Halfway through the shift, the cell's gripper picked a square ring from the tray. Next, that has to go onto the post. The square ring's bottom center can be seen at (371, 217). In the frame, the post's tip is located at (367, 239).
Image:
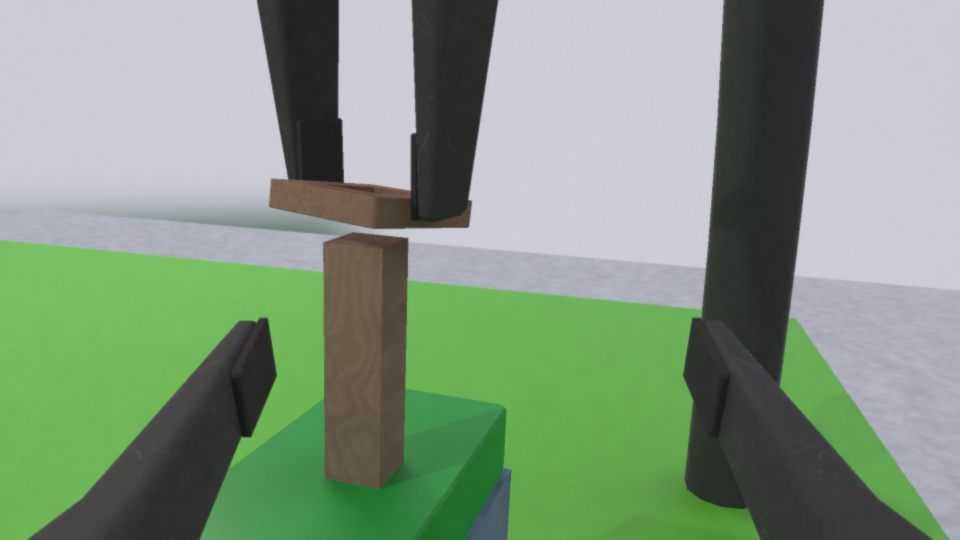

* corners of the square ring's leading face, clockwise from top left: (265, 206), (370, 208), (471, 228), (373, 229)
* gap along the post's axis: 4.7 mm
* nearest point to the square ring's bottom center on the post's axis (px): (367, 220)
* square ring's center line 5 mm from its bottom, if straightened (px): (371, 196)
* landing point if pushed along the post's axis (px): (371, 237)
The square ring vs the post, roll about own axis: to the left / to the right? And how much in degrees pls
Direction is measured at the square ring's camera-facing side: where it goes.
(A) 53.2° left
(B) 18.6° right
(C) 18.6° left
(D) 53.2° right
C
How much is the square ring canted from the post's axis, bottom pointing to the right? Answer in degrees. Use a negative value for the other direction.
-4.9
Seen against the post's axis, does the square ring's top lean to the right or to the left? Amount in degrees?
4.9° right
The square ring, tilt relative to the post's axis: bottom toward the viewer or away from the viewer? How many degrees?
3.8° toward
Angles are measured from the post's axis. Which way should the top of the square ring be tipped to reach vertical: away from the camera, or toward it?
toward
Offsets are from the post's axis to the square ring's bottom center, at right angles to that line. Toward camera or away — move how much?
3.5 mm toward the camera.
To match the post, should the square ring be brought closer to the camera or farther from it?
Closer
